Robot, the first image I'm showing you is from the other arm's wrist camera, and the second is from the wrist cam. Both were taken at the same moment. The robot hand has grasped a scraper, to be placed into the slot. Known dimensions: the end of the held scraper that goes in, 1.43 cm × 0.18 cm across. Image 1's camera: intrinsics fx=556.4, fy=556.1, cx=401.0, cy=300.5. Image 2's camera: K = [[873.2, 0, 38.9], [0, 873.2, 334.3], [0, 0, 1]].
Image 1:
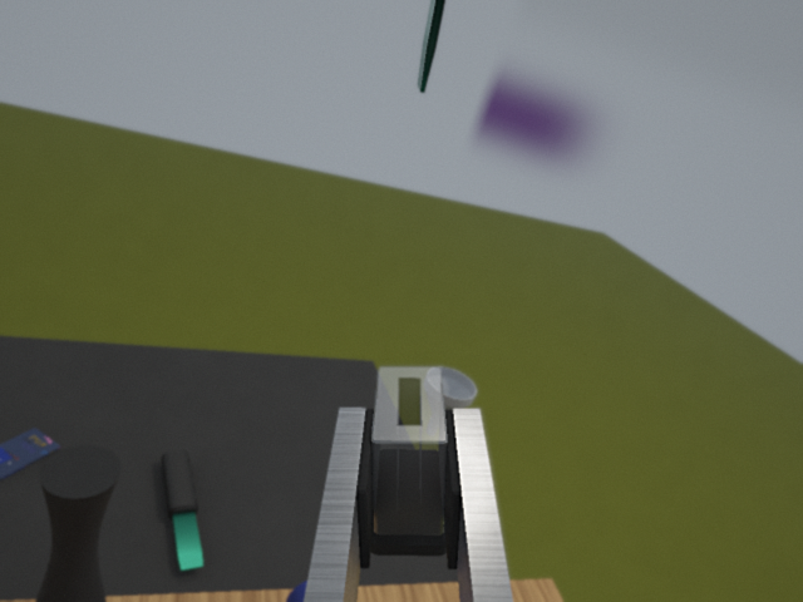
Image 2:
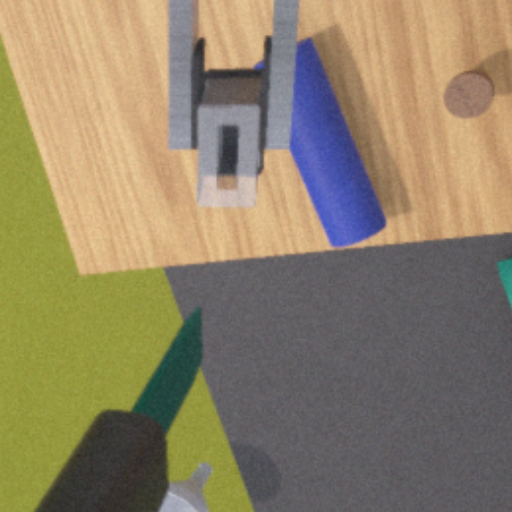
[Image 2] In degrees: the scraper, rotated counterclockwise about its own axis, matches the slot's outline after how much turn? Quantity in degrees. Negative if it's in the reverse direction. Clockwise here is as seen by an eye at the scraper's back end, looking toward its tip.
-2

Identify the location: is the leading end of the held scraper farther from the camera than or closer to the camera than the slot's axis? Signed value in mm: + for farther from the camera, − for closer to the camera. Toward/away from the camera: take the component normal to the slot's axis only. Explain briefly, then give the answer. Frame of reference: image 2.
Image 2: tip at (200, 333), slot at (227, 158)
Image 1: tip at (420, 89), slot at (409, 400)
Let g be the gap along the axis, d the offset away from image 2's camera, and s the offset to the right in image 2
s ≈ 0.0 mm
In image 2 it looks 36.7 mm out along the axis: 0.33 g + 0.94 d = 36.7
In image 1 it looks 61.3 mm out along the axis: 0.81 g + 0.59 d + 0.07 s = 61.3
Solving: g = 63.5 mm, d = 16.8 mm
=> 16.8

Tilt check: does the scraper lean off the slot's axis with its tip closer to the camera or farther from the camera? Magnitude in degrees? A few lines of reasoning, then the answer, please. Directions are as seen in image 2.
If it were straight, the scraper would be seen about 31° from end-on
It's seen about 33° from end-on
Its back end leans 33 - 31 = 2° farther from the camera, so its tip points closer to the camera
=> Closer, 2 degrees

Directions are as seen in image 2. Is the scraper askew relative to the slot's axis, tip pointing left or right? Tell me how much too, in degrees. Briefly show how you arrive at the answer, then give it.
Tip at (200, 333)
50 mm back along its center line: (120, 475)
If it were straight, that would be at (175, 485)
The difference has a component of 56.8 px left
At about 6.06 px/mm, that's 56.8 / 6.06 = 9.4 mm
Its back end leans asin(9.4 / 50) = 11° that way, so its tip points right
=> Right, 11 degrees
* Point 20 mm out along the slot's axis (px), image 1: (409, 322)
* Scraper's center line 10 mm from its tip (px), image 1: (431, 34)
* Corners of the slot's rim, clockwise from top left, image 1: (398, 377), (420, 377), (422, 425), (396, 425)
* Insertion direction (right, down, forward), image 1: [0.00, 0.90, 0.44]
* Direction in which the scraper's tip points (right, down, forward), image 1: [-0.19, 0.88, 0.44]
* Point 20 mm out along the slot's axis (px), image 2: (223, 185)
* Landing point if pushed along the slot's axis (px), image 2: (218, 214)
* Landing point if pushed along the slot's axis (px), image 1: (417, 361)

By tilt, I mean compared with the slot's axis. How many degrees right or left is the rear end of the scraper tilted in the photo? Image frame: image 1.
11° right.

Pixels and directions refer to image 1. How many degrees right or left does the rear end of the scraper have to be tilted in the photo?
11° left.
